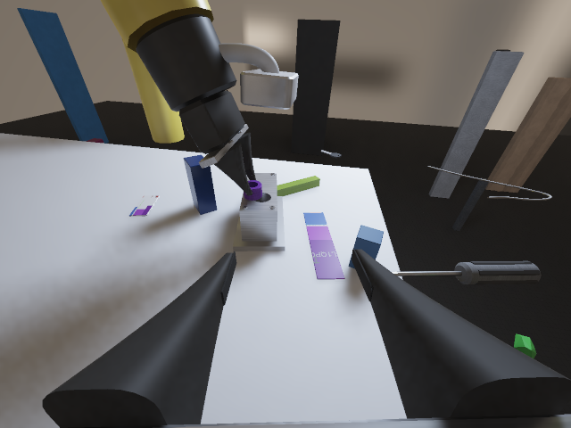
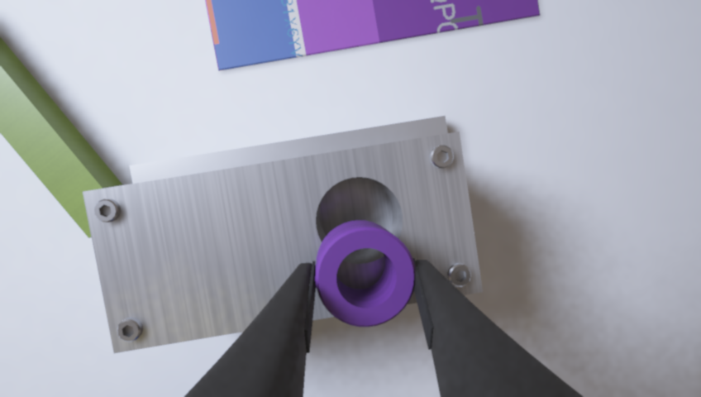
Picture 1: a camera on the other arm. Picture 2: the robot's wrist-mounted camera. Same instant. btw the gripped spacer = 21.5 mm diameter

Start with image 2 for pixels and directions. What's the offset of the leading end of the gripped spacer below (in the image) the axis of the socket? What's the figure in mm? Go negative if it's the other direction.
10.4
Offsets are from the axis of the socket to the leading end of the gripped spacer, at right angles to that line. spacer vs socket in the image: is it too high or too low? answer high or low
low
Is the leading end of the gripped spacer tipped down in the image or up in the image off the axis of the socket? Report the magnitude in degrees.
0°
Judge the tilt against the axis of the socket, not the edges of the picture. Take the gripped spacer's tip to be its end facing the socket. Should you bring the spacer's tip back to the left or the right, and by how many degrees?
The right, 3°
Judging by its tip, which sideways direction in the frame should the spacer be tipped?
Right
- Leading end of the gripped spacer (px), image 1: (253, 195)
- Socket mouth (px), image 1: (261, 197)
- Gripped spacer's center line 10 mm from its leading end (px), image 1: (252, 187)
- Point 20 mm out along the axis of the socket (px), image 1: (261, 182)
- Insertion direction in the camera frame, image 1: [-0.04, 0.82, 0.58]
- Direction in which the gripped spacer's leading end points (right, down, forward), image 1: [-0.03, 0.79, 0.62]
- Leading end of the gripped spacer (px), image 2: (359, 263)
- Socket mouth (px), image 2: (359, 220)
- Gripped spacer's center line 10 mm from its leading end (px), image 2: (364, 273)
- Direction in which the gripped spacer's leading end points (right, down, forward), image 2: [-0.07, -0.05, 1.00]
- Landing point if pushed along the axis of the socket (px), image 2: (359, 262)
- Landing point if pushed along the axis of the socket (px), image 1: (253, 196)
